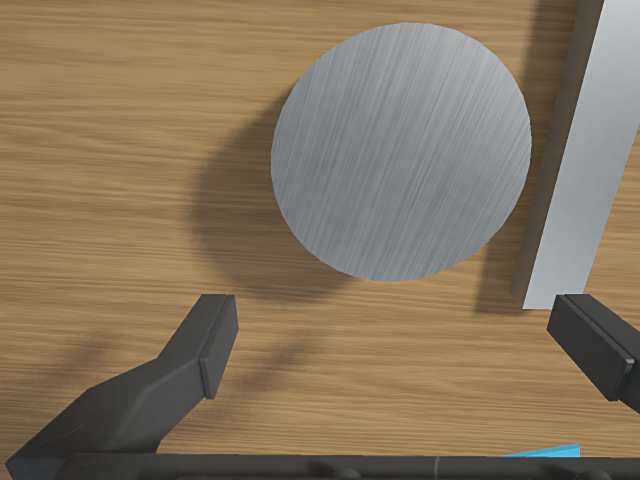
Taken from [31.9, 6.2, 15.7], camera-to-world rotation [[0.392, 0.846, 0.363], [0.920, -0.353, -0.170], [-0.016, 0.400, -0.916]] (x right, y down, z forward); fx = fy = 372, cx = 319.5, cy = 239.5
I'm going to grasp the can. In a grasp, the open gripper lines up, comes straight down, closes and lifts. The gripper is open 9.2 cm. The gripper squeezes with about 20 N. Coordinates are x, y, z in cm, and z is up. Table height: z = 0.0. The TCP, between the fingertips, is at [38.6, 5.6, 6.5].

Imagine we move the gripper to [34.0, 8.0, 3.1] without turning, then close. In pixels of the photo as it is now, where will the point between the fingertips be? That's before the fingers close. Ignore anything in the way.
[401, 117]

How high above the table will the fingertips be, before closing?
3.1 cm

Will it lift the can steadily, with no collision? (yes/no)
yes
